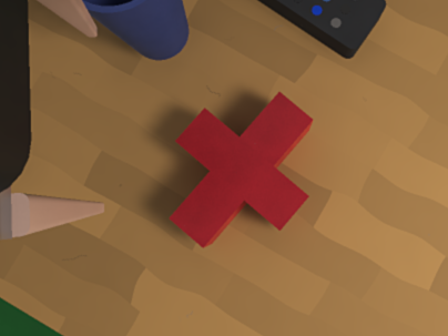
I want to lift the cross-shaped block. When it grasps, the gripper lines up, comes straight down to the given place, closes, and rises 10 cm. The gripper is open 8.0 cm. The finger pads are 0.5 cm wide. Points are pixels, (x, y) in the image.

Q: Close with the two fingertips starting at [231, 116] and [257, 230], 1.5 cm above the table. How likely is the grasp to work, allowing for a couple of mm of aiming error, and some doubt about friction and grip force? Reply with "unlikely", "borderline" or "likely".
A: likely
